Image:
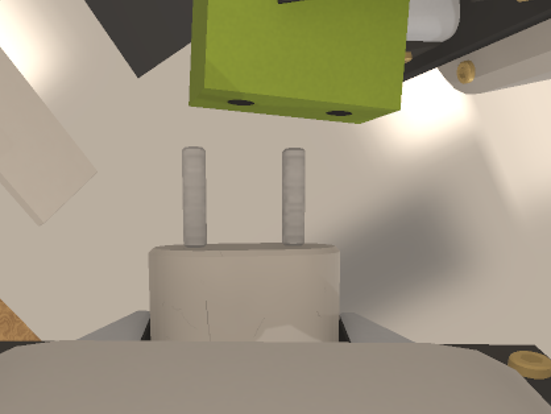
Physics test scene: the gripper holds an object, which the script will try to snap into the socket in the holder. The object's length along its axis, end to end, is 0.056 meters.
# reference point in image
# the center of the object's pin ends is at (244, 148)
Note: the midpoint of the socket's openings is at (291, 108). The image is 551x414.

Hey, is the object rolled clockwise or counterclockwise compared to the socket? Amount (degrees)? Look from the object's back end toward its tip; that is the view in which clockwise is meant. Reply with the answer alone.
Counterclockwise, 4.7 degrees
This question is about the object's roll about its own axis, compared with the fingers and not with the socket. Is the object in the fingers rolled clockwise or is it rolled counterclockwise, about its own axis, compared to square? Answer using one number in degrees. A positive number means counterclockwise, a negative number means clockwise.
-10.0
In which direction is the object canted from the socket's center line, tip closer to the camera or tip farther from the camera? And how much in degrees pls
Closer, 1.2 degrees
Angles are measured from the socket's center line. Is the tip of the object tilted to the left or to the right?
The tip is tilted to the left.
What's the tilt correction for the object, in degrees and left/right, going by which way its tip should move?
3.4° right
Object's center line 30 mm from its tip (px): (245, 306)
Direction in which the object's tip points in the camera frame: [-0.01, -0.99, -0.14]
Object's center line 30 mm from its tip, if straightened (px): (235, 306)
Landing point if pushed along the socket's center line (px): (246, 107)
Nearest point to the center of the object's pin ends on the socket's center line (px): (288, 149)
